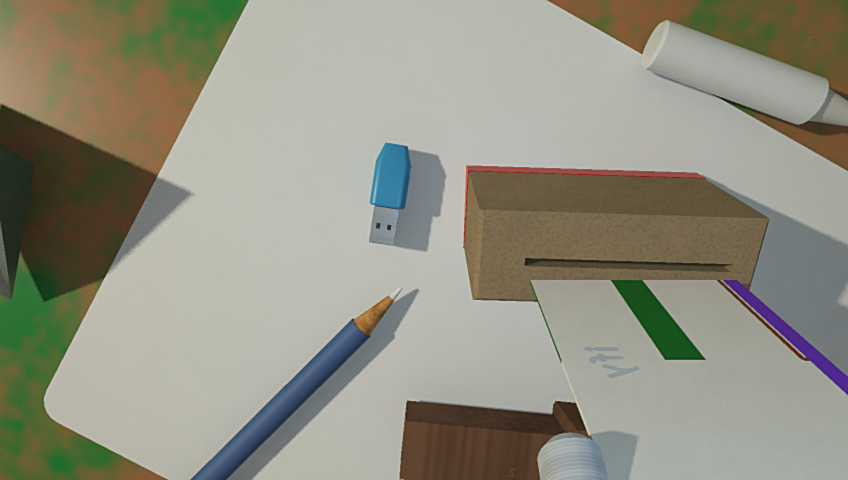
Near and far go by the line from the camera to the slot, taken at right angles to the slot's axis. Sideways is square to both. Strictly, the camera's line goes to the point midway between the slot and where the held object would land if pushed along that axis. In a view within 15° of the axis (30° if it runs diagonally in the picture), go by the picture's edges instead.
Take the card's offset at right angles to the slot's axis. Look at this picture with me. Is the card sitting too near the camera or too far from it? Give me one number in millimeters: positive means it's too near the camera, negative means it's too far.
-2 mm
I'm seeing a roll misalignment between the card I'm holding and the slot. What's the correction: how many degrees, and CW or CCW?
1.9° CW
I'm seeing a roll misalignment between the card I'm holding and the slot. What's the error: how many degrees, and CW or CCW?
1.9° CCW
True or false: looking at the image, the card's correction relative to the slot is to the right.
True
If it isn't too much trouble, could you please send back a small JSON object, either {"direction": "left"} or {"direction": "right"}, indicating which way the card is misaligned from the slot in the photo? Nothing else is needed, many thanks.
{"direction": "left"}
